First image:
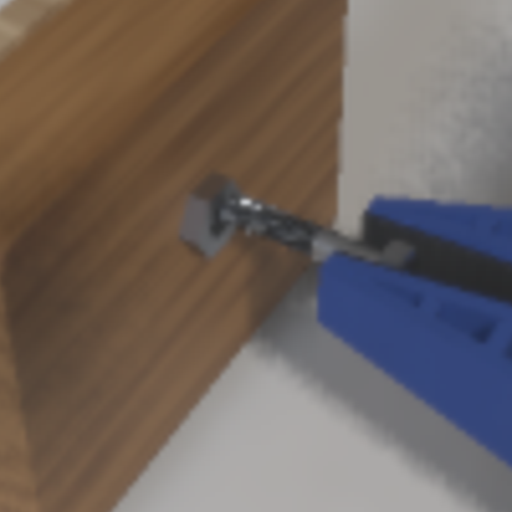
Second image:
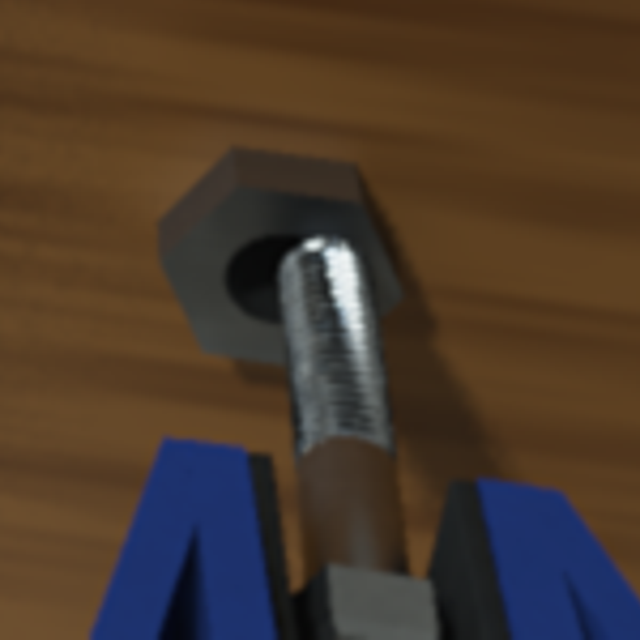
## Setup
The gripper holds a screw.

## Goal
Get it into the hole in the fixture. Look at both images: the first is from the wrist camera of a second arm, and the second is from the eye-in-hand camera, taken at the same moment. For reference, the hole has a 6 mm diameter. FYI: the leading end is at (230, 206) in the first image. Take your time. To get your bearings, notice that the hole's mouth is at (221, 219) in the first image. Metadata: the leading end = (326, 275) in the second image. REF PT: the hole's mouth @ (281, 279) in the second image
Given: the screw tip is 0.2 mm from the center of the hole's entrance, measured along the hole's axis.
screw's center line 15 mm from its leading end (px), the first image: (317, 241)
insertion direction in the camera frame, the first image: [-0.89, -0.37, 0.27]
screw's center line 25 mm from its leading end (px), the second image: (361, 620)
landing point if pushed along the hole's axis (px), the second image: (326, 272)
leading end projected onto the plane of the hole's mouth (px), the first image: (228, 206)
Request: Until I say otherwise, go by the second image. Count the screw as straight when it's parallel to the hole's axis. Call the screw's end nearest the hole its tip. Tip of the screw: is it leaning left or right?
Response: Right.
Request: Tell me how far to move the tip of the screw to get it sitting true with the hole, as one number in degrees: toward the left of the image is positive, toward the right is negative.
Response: 2°
